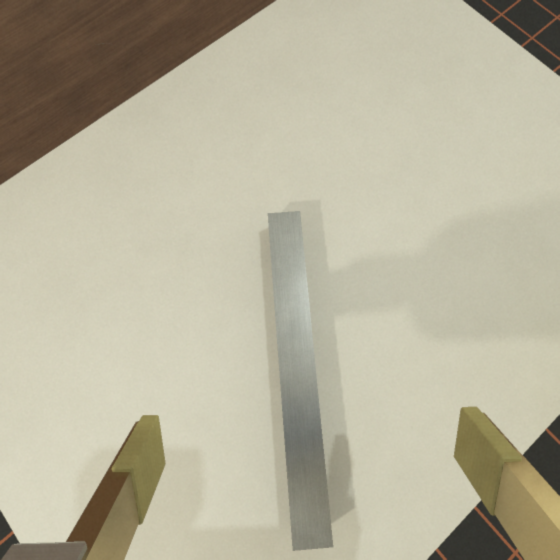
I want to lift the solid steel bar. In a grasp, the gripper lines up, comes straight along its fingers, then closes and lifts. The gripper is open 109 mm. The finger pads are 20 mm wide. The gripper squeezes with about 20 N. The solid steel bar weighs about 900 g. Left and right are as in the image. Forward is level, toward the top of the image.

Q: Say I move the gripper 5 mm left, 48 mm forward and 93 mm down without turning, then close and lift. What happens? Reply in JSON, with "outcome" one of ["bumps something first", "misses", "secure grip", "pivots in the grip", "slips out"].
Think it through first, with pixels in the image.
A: Open fingertips: (208, 331) and (371, 327)
Their height above the table: 15 mm
Way in: clear.
The fingers overlap it by 17 mm from their tips.
Width at the pads: 24 mm
Once gripped, the pads press on it head-on.
Weight: about 900 g
Center of mass: (295, 361)
The pads can hold that.
Answer: {"outcome": "secure grip"}

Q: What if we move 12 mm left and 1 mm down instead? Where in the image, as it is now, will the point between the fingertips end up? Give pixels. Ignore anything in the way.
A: (278, 435)

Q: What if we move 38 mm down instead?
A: (303, 419)
